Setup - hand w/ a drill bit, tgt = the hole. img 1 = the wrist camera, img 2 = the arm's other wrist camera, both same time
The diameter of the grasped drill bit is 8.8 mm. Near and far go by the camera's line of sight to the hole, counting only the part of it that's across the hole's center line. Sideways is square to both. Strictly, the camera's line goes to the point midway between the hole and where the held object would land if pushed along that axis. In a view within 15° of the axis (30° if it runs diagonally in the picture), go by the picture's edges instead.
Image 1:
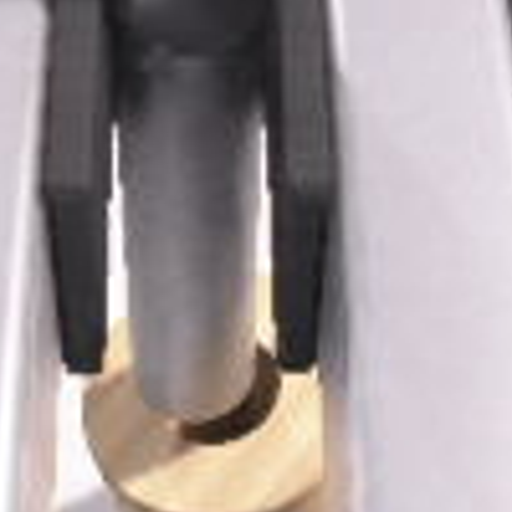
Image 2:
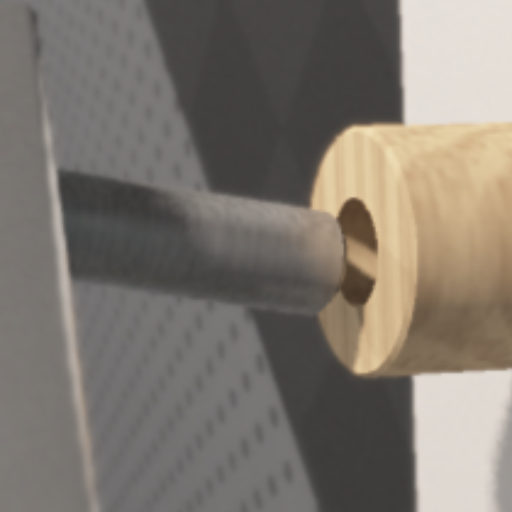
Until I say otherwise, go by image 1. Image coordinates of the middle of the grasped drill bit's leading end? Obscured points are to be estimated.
[192, 375]
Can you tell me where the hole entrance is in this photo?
[219, 387]
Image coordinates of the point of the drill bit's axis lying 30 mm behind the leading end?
[189, 98]
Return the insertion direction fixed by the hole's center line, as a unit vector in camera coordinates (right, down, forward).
[0.15, 0.58, 0.80]
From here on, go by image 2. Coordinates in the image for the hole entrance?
[354, 252]
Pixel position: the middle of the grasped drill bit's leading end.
[325, 264]
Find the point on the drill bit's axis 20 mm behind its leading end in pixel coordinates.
[99, 231]
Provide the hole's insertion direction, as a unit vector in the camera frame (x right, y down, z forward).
[0.99, -0.05, 0.12]
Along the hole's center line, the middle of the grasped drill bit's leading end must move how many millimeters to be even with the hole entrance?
2.1 mm
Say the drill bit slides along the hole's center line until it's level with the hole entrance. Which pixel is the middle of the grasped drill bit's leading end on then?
[348, 263]
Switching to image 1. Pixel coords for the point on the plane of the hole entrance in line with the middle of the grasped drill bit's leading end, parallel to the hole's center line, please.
[198, 389]
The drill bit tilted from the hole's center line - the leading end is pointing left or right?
Left
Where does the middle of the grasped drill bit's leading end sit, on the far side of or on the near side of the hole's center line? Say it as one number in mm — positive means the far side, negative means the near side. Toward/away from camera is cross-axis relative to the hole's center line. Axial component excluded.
0.6
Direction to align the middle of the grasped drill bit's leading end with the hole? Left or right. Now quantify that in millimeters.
Right, 1.4 mm
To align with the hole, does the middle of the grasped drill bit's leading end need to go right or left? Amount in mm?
Right, 1.4 mm
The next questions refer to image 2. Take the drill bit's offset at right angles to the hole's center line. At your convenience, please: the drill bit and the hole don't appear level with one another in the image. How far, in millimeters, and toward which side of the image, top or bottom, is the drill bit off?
Toward the bottom, 0.9 mm
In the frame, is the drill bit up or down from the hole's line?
It's down from the line in the frame.
